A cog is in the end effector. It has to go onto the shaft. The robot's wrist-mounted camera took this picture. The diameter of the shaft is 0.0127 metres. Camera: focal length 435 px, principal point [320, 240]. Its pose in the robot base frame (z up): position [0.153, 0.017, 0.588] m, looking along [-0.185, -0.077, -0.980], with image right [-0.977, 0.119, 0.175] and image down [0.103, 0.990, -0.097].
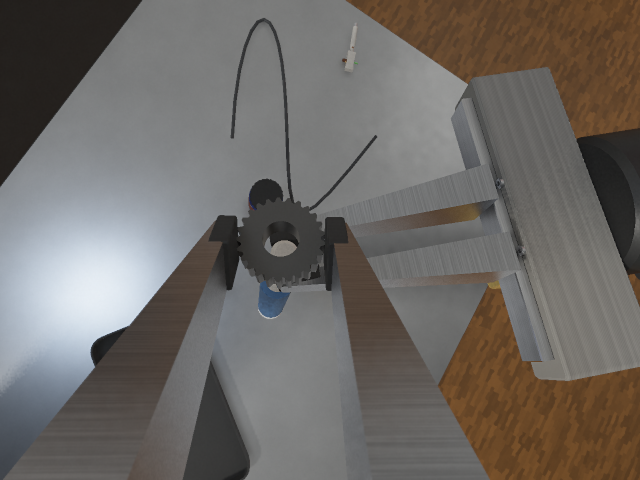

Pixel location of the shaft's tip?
[285, 252]

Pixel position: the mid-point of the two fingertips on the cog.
[281, 238]

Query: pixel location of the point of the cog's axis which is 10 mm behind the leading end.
[281, 239]

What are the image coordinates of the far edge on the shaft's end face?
[287, 243]

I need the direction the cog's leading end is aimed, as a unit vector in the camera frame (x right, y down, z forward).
[-0.05, 0.30, 0.95]

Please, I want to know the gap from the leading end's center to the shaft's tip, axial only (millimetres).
27.1 mm

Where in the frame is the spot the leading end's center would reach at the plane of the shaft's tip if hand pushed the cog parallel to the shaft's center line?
[278, 264]

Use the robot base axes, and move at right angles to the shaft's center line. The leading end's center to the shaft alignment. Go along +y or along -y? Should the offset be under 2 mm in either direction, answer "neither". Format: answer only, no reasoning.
-y

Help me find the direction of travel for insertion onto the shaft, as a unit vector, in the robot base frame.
[0.00, 0.20, -0.98]

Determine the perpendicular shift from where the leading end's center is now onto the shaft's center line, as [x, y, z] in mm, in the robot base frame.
[-3.8, -5.1, -1.1]

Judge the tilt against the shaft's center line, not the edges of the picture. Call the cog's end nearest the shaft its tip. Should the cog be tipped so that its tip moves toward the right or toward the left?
Its tip should move toward the left.

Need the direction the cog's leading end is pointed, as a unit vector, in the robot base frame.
[-0.10, 0.22, -0.97]

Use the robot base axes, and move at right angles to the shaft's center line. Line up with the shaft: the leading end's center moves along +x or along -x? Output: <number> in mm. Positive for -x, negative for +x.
3.8

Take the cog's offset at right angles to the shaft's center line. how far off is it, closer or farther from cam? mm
closer, 6.3 mm

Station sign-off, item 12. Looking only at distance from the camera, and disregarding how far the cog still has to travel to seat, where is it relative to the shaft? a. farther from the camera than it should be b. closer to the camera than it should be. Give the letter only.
b
